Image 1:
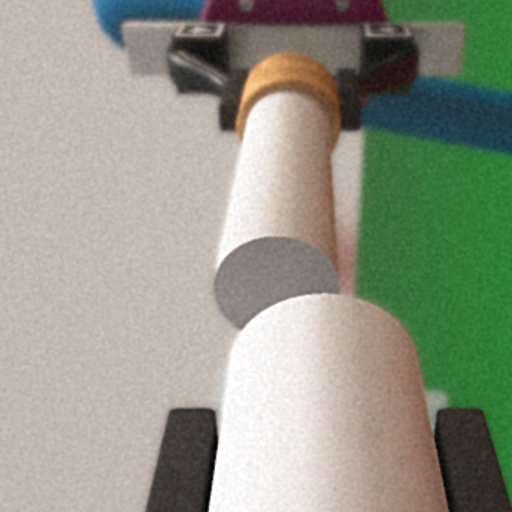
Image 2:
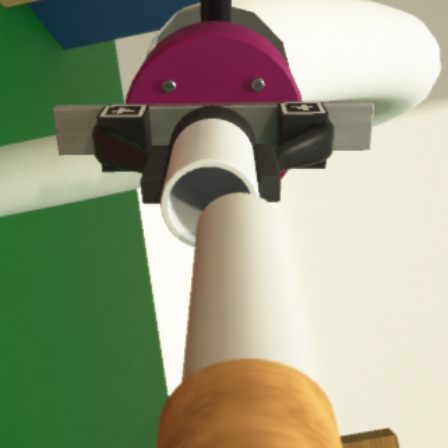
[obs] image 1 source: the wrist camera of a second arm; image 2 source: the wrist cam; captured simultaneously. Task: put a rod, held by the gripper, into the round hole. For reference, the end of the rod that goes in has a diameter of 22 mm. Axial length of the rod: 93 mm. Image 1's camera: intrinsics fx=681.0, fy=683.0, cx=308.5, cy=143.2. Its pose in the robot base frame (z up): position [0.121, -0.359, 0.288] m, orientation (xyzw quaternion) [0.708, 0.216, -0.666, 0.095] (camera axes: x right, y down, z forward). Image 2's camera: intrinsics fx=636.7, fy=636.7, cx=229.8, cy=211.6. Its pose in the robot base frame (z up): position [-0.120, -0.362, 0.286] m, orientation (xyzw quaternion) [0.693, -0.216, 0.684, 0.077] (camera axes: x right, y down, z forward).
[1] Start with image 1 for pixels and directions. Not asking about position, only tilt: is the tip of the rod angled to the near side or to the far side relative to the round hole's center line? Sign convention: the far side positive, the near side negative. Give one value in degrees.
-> -1
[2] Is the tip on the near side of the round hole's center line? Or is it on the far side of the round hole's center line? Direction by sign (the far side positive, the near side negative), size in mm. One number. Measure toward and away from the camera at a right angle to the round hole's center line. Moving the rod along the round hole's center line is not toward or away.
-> -0.3
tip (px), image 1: (276, 290)
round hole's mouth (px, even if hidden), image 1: (324, 367)
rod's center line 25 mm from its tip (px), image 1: (282, 215)
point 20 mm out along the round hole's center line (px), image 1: (321, 284)
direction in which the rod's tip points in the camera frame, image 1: [0.00, 0.42, -0.91]
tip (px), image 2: (239, 232)
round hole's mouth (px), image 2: (210, 206)
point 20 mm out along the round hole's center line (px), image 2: (208, 238)
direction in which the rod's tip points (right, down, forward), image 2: [-0.01, -0.42, 0.91]
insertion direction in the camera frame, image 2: [-0.01, -0.41, 0.91]
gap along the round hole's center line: 17.8 mm
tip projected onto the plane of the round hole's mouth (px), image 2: (238, 204)
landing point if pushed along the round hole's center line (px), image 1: (271, 365)
